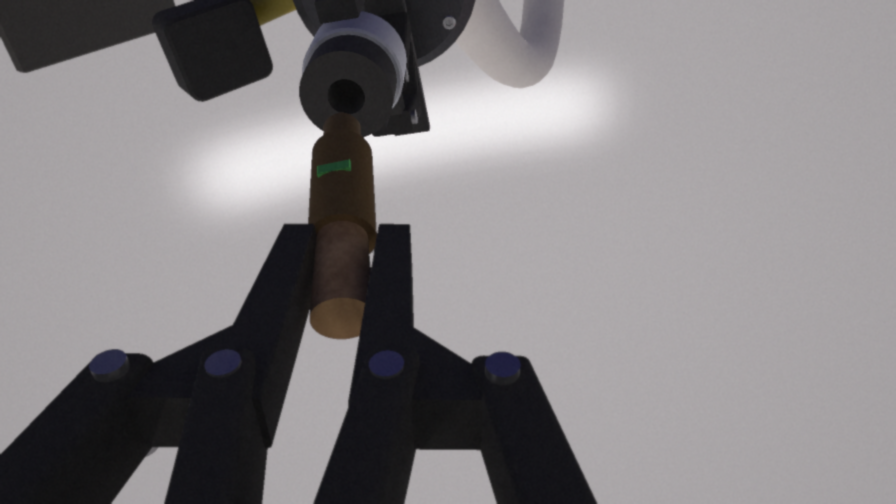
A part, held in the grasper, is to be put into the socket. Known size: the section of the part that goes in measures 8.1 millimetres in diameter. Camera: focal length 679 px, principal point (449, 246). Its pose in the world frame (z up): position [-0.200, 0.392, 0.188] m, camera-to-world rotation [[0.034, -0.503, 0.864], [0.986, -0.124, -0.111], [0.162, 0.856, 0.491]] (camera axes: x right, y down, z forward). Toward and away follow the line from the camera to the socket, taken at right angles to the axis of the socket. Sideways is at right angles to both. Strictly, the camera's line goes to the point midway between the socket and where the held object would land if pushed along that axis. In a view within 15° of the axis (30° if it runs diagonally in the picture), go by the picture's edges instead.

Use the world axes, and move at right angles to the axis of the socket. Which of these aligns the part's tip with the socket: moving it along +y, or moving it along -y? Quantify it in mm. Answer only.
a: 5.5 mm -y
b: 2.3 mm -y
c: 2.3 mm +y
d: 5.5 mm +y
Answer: b
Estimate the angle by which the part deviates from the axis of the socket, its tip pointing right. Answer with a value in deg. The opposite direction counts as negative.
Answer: -10
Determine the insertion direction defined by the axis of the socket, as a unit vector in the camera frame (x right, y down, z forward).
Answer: [0.02, -0.59, 0.81]
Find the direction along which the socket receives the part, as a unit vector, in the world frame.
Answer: [0.99, 0.00, -0.11]
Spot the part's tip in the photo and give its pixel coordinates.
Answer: (342, 126)
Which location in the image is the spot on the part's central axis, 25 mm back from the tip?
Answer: (342, 201)
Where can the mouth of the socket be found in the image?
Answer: (346, 97)
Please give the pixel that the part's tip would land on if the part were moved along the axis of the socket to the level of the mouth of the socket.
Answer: (354, 89)
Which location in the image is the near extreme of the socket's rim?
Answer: (351, 80)
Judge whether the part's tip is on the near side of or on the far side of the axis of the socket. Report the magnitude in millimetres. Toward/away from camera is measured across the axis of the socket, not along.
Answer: 2.5 mm to the near side
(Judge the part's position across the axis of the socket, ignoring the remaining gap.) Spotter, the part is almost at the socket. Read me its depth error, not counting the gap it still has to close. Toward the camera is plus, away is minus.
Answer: +2.5 mm
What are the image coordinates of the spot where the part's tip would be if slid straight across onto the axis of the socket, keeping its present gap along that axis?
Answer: (333, 134)
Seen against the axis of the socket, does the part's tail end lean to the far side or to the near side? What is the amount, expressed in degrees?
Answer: 5° to the far side
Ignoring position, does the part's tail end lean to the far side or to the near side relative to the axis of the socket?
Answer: Far side
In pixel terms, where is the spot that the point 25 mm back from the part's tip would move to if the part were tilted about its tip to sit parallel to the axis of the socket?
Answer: (323, 185)
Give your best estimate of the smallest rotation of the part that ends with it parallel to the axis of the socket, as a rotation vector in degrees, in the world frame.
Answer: [1, -10, 6]
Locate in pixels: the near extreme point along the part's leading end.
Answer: (346, 113)
